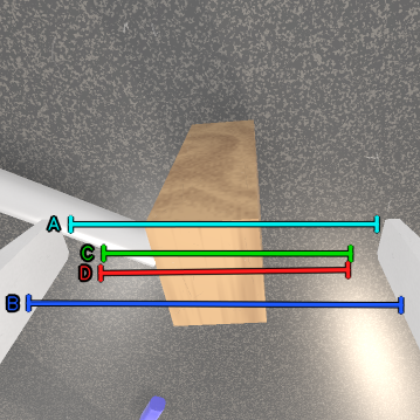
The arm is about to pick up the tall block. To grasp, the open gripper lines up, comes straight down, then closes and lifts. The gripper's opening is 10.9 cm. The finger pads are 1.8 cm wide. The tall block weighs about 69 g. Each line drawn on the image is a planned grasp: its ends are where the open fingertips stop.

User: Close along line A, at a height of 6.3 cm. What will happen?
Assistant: It's held firmly, and lifts cleanly.
